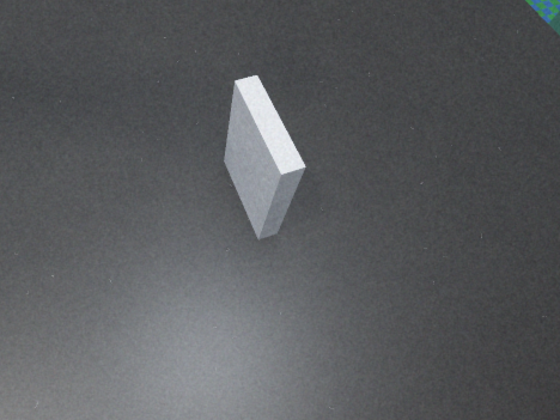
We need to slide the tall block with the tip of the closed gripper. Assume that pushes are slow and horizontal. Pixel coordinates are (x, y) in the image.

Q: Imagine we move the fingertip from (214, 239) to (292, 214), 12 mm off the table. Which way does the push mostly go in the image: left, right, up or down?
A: right

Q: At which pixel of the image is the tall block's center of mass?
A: (257, 163)

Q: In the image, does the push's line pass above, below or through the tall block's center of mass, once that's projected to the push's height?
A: Below it

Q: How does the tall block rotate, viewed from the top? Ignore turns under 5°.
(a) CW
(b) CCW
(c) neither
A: b
